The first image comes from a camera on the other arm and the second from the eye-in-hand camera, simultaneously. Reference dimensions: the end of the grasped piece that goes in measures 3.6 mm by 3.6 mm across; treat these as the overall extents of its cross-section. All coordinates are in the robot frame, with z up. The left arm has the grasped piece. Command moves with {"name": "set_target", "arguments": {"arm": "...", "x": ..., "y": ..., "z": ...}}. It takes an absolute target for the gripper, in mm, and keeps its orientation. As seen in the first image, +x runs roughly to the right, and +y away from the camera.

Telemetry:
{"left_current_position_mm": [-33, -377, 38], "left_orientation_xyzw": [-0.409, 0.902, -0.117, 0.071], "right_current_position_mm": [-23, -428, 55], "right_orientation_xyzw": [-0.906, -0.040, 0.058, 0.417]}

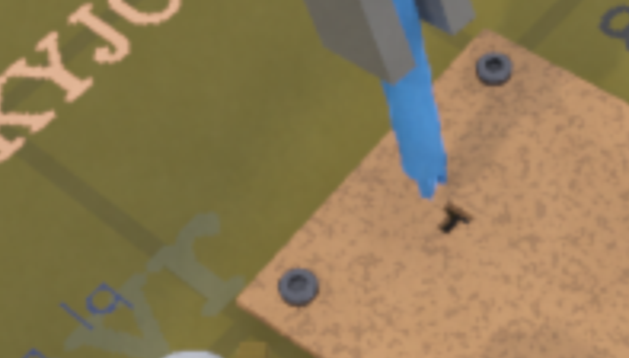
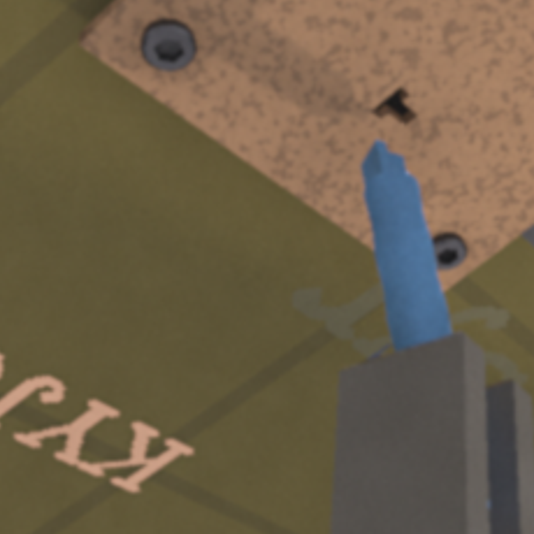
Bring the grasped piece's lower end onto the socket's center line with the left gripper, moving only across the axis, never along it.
{"name": "set_target", "arguments": {"arm": "left", "x": -30, "y": -379, "z": 38}}
